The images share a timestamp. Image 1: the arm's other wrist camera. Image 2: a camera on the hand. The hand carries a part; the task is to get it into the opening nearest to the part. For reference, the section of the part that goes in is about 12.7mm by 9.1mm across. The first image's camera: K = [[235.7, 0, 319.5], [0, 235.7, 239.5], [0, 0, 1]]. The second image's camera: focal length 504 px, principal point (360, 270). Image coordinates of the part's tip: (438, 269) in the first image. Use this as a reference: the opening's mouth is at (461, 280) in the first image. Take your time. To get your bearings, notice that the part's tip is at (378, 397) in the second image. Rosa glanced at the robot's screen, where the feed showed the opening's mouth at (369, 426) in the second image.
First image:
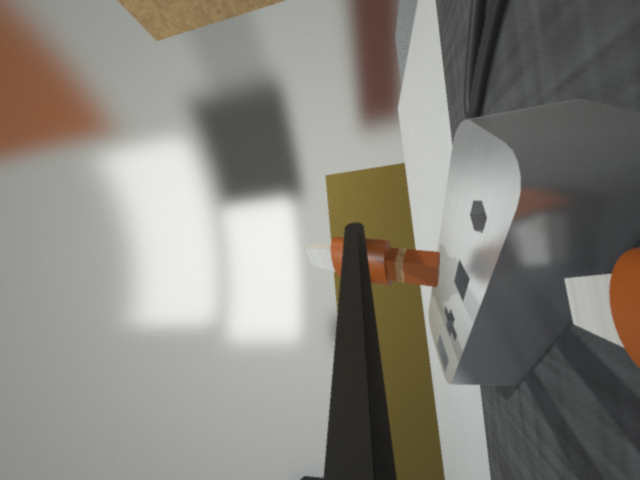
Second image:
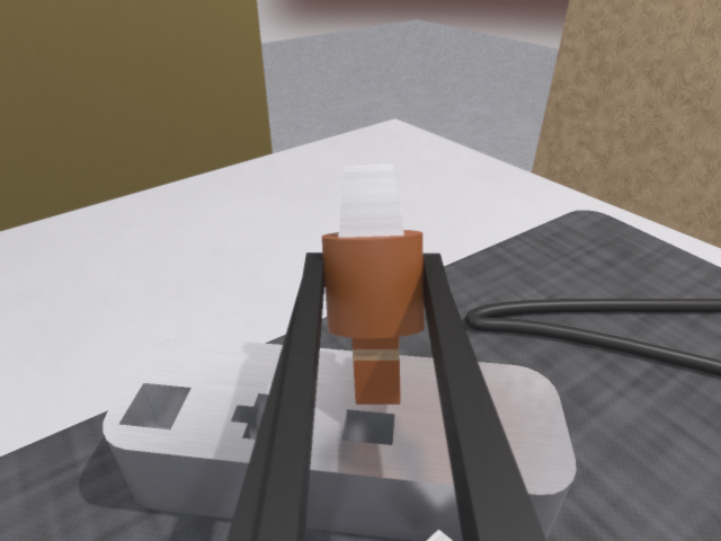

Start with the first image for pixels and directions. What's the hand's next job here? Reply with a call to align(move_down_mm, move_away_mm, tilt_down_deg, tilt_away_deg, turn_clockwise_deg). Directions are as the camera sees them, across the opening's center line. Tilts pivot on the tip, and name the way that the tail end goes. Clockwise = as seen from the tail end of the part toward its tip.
align(5.1, -1.4, 12, -18, 3)
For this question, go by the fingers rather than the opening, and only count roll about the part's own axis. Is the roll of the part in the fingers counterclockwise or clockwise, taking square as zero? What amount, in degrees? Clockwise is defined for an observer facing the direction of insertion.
Clockwise, 4.8 degrees
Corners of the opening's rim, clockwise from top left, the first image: (459, 258), (469, 279), (463, 302), (454, 281)
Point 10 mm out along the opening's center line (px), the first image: (435, 282)
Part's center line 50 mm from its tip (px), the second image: (371, 226)
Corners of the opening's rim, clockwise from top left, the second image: (346, 409), (394, 414), (392, 445), (341, 440)
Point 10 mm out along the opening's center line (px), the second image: (369, 404)
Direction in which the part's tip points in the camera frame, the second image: [0.05, 0.97, 0.25]
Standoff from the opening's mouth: 0.0076 m
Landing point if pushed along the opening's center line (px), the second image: (377, 414)
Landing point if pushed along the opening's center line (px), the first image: (457, 268)
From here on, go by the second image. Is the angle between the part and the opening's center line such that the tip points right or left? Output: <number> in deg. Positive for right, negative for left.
4.0
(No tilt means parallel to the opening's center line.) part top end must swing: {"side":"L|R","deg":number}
{"side":"R","deg":4.0}
